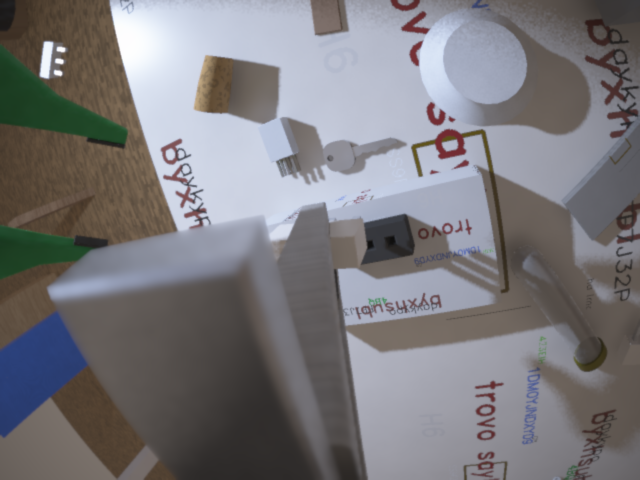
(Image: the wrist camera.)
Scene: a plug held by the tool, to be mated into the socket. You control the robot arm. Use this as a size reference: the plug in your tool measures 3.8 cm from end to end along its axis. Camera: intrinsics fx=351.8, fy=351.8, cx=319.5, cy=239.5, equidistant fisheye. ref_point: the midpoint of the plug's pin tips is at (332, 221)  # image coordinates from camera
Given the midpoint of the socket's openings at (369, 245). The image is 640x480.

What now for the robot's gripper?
Tilt the plug's rear end 2.2° left, pivoting on its leading end. Turn it 9.3° counterclockwise, as seen from its rear end. Move the plug 15.4 mm right and 17.6 mm toward the bottom of the picture. Then slide it straight in.
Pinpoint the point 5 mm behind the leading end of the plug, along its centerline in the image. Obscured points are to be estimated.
(330, 224)
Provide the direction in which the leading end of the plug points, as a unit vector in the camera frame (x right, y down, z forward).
[0.27, -0.38, 0.89]
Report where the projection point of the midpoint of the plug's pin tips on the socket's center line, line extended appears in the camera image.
(362, 259)
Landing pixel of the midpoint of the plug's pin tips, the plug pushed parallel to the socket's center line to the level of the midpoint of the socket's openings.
(341, 211)
